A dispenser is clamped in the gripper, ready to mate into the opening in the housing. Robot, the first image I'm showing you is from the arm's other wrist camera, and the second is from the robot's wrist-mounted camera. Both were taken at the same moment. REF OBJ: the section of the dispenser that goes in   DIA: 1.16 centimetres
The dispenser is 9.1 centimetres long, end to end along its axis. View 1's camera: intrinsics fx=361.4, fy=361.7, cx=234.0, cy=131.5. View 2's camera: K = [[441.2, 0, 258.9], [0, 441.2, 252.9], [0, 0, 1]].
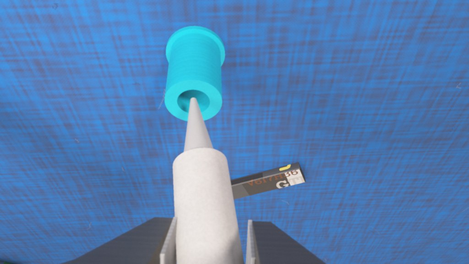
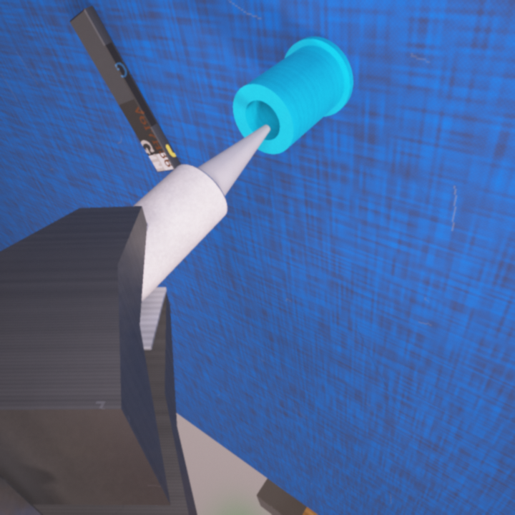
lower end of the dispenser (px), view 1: (193, 99)
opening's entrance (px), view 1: (193, 102)
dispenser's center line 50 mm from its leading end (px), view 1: (205, 216)
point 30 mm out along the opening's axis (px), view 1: (190, 162)
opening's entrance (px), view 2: (262, 120)
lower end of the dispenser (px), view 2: (267, 128)
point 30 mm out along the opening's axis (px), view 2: (197, 170)
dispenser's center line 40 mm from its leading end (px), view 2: (179, 213)
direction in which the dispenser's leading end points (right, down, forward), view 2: [0.58, -0.68, 0.46]
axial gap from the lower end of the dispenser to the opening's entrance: 3 mm
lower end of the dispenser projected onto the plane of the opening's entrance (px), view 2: (272, 124)
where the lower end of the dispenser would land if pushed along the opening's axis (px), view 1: (193, 95)
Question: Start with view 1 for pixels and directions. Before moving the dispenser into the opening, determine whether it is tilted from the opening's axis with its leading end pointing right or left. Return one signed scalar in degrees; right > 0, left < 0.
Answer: -6
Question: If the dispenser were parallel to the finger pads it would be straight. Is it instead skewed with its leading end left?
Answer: yes
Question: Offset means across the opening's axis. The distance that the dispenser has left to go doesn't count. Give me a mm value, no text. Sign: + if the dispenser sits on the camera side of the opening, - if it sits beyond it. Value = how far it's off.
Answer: 4
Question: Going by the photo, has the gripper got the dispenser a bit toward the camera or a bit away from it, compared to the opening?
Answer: A bit toward the camera, 4 mm.
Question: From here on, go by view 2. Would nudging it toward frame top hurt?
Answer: No
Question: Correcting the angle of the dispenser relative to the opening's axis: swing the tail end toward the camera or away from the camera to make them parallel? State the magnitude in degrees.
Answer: toward, 4°
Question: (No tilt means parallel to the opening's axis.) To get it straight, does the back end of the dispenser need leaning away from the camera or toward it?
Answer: Toward the camera
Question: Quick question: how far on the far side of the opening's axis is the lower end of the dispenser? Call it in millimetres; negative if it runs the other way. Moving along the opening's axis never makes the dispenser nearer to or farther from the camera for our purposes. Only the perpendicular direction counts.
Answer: -3
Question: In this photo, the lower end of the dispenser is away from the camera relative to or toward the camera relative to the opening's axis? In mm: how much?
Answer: toward, 3 mm
